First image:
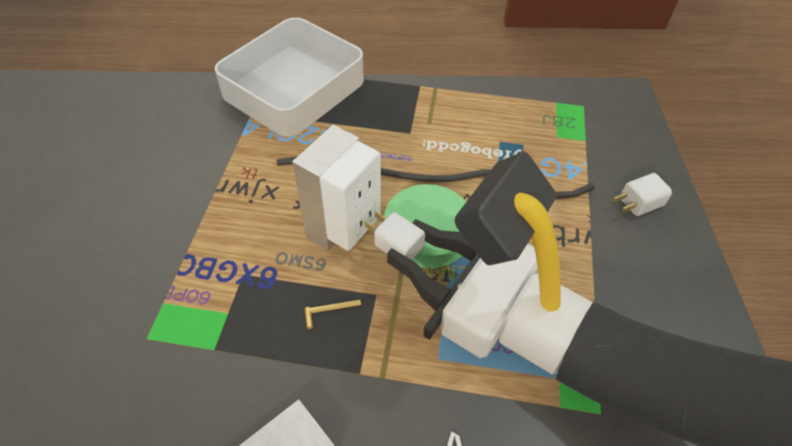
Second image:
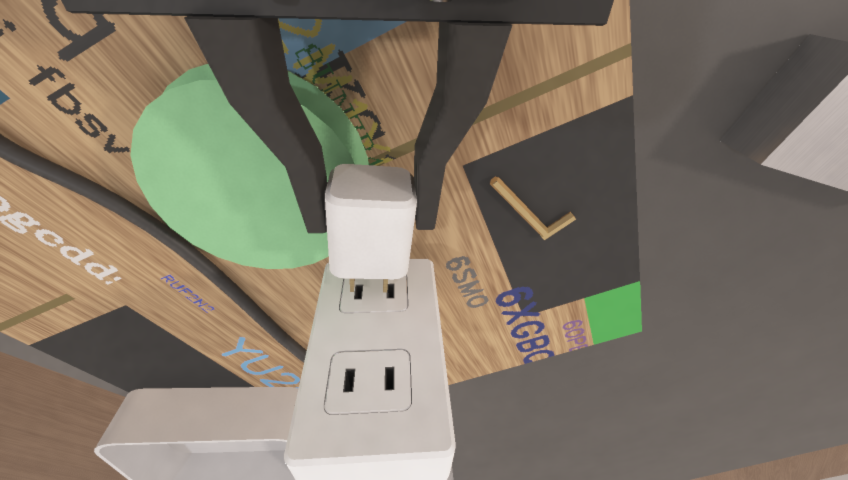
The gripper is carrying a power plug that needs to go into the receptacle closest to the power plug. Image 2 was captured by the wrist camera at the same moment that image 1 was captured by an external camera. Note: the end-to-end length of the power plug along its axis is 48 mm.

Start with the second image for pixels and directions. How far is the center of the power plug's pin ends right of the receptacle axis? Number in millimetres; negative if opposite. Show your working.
Tip at [368, 287], receptacle at [374, 291]
Gap along the axis ≈ 2.7 mm
Pushed straight in, it lands at [369, 291]
Its miss has a component of 5.5 px left
Scale that way ≈ 2.54 px/mm
Offset = 5.5 / 2.54 = 2.2 mm
Answer: -2.2
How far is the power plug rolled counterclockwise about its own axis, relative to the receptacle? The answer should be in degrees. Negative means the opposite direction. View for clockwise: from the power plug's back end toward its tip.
2
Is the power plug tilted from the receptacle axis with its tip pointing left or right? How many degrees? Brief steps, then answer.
Tip at [368, 287]
30 mm back along its center line: [370, 226]
If it were straight, that would be at [362, 226]
The difference has a component of 8.1 px right
At about 2.98 px/mm, that's 8.1 / 2.98 = 2.7 mm
Its back end leans asin(2.7 / 30) = 5° that way, so its tip points left
Answer: 5° left
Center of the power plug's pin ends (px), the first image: [369, 218]
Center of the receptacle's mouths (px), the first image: [365, 218]
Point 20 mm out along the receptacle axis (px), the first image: [385, 230]
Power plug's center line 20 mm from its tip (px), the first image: [388, 231]
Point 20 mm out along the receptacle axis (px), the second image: [371, 254]
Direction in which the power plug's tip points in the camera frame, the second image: [-0.12, 0.77, 0.63]
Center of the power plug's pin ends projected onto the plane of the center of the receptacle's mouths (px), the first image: [367, 216]
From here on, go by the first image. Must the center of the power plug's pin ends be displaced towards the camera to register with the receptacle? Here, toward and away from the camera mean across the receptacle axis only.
Yes
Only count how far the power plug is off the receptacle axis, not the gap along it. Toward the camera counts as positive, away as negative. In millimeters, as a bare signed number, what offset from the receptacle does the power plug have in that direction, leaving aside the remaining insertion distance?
-1.0
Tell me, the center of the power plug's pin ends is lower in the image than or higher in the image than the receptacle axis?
Higher
